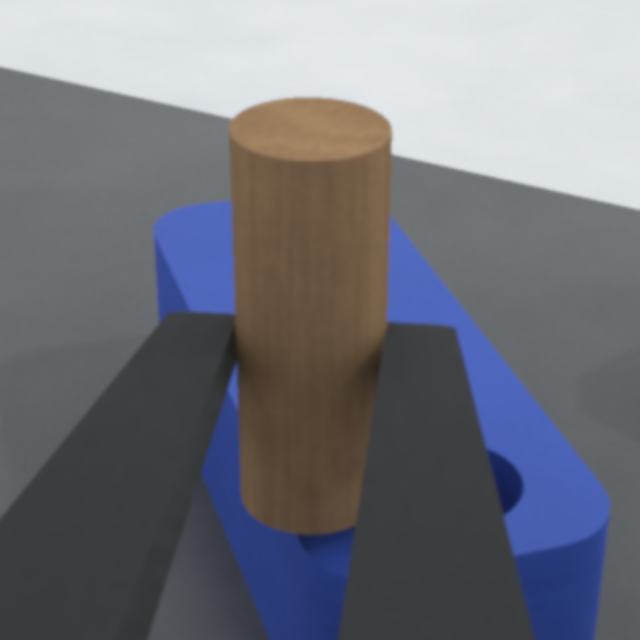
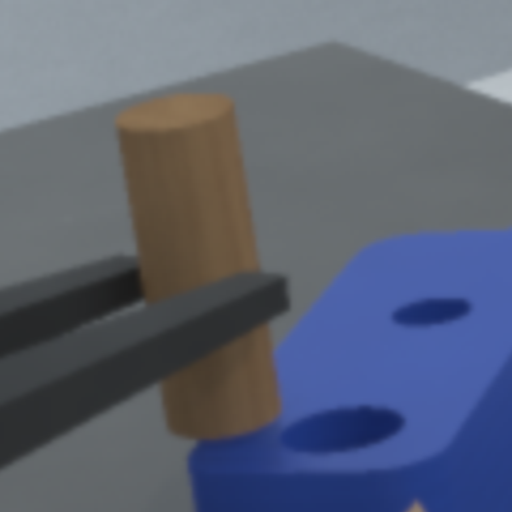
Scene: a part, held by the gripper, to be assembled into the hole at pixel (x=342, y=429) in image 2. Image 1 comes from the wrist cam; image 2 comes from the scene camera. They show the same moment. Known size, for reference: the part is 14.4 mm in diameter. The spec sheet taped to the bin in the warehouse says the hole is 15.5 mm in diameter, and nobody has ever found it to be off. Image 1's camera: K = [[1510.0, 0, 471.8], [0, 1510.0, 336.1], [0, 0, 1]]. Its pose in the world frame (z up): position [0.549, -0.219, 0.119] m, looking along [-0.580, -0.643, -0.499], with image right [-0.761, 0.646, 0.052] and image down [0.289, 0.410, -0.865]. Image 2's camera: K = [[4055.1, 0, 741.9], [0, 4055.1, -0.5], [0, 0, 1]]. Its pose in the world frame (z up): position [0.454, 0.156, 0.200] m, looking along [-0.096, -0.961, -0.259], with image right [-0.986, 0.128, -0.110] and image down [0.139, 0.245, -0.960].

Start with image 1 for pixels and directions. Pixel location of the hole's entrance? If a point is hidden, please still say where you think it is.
(450, 482)
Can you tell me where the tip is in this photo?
(312, 490)
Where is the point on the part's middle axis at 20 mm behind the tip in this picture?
(311, 321)
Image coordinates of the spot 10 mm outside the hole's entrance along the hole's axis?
(454, 403)
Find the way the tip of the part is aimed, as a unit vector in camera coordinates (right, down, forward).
[-0.05, 0.86, 0.51]
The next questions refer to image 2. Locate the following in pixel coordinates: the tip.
(224, 416)
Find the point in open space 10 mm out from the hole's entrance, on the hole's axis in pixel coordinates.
(331, 353)
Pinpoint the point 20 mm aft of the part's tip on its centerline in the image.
(199, 265)
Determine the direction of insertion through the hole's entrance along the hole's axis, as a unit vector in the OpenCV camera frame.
[0.11, 0.96, 0.26]
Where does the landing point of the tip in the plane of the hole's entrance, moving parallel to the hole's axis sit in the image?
(226, 432)
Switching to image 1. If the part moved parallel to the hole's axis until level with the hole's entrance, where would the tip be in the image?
(312, 506)
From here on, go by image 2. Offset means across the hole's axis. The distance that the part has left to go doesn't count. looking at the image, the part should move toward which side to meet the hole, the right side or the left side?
the right side
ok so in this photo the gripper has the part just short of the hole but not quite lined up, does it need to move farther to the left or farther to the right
farther to the right
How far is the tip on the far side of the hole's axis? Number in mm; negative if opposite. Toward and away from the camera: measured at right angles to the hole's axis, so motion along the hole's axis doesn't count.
6
